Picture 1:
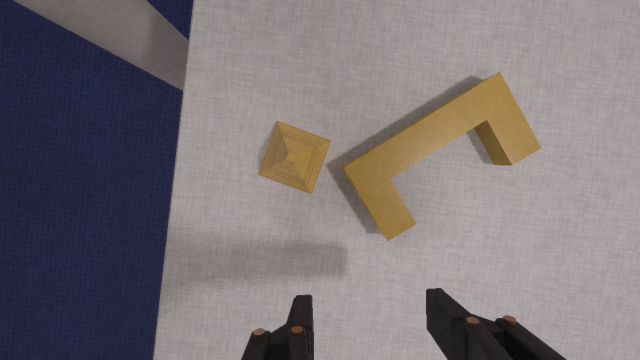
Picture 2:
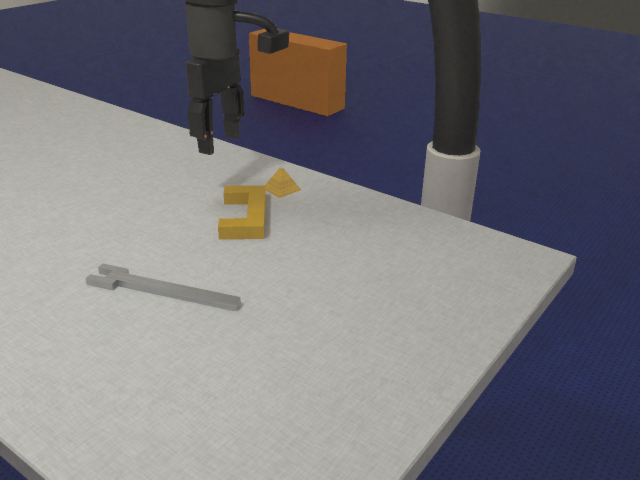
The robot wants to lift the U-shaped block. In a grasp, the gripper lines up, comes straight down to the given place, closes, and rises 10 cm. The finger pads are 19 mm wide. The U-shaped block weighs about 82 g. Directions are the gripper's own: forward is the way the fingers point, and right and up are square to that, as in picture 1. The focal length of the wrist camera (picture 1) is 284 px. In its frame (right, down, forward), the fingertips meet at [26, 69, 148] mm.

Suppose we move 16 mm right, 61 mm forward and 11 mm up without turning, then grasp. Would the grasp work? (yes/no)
no

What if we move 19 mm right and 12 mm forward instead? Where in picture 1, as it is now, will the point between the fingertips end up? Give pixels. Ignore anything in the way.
[398, 298]

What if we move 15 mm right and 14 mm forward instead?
[391, 297]
